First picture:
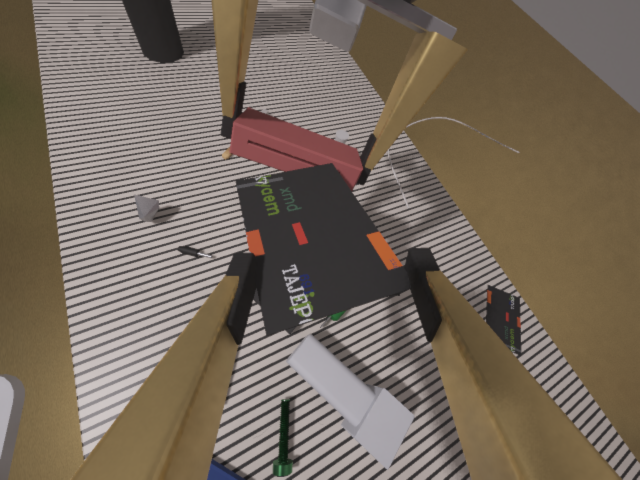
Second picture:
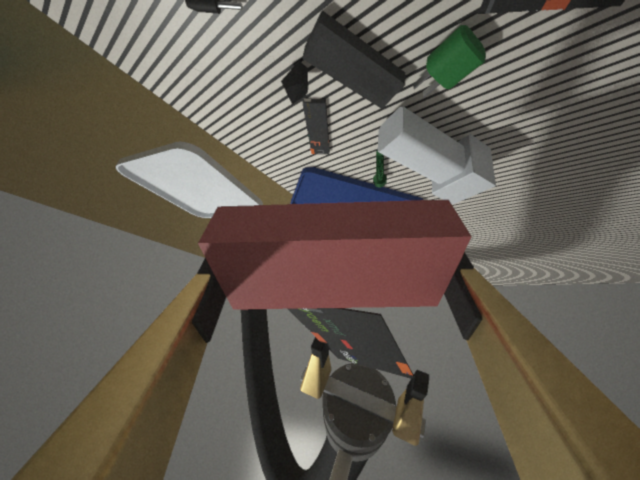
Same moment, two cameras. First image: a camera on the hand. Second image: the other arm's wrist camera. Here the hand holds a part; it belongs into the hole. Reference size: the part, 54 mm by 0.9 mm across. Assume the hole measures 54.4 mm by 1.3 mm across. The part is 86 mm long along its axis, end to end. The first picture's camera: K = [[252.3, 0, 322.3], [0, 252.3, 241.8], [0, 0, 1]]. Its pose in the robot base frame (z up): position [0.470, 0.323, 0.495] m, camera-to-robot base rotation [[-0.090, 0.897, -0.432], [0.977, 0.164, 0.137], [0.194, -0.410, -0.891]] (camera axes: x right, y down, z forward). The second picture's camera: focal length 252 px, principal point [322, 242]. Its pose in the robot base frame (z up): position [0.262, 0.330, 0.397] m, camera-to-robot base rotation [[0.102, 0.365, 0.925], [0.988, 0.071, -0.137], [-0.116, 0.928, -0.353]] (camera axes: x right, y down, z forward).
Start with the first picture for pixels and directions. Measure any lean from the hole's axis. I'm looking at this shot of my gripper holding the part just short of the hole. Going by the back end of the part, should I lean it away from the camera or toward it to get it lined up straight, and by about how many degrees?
Toward the camera, 3°
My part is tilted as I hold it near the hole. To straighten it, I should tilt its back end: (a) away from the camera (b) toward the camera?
b
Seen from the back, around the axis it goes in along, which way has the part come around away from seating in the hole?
Counterclockwise
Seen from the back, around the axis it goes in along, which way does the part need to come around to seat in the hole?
Clockwise
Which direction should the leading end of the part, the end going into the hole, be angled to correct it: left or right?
right
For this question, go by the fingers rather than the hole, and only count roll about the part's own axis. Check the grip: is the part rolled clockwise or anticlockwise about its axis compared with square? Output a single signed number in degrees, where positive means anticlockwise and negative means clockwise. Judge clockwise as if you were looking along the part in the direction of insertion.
-3
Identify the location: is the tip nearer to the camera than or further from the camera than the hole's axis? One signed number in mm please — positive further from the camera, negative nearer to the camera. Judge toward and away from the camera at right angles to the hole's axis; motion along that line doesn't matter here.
3
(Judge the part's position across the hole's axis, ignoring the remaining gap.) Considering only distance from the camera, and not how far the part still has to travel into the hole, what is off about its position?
It is too far from the camera
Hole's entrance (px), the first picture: [295, 158]
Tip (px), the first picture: [285, 171]
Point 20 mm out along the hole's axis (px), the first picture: [292, 173]
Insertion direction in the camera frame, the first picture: [0.00, -0.64, 0.77]
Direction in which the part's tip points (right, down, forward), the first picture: [-0.33, -0.71, 0.62]
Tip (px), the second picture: [322, 305]
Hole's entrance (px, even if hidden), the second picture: [329, 293]
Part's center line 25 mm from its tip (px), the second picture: [341, 329]
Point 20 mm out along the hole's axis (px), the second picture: [330, 318]
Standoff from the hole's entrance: 14 mm
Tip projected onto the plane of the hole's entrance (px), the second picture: [321, 286]
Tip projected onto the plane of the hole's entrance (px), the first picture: [288, 161]
